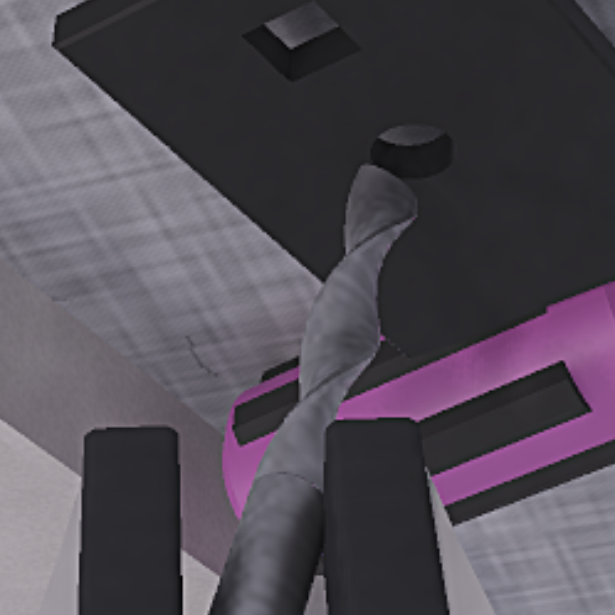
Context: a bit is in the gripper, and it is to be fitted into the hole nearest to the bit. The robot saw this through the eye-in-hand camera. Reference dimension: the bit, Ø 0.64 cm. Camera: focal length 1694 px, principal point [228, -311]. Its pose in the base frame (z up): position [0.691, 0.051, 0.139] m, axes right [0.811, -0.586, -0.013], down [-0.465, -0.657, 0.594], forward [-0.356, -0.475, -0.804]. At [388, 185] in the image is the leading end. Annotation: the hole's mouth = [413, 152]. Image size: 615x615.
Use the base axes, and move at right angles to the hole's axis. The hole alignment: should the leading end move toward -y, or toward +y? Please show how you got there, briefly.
Move to the right ≈ 2.5 mm, along [0.87, -0.49, 0.00]
Move further from the camera ≈ -0.2 mm, along [-0.49, -0.87, 0.00]
y: 2.5 × -0.49 + -0.2 × -0.87 = -1.1 mm
Answer: -y
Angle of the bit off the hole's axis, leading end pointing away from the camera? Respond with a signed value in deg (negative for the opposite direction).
11
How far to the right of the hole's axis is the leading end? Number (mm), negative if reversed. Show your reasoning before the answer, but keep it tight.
Leading end at [388, 185], hole at [413, 152]
Gap along the axis ≈ 3.5 mm
Pushed straight in, it lands at [386, 155]
Its miss has a component of 27.0 px to the left
Scale that way ≈ 10.68 px/mm
Offset = 27.0 / 10.68 = 2.5 mm
Answer: -2.5
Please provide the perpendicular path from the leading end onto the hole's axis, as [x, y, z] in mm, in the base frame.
[2.3, -1.1, 0.0]
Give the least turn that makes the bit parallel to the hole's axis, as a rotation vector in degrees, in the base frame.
[17, 8, 0]
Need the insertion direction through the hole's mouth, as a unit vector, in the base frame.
[0.00, 0.00, -1.00]
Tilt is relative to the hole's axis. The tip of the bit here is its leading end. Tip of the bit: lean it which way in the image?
Left
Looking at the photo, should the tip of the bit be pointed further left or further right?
It should be pointed further left.
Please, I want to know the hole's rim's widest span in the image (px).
86 px
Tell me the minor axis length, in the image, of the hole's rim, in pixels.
55 px
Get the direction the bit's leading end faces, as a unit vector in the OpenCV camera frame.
[0.29, -0.44, 0.85]
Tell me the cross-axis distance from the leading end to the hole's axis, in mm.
2.5 mm
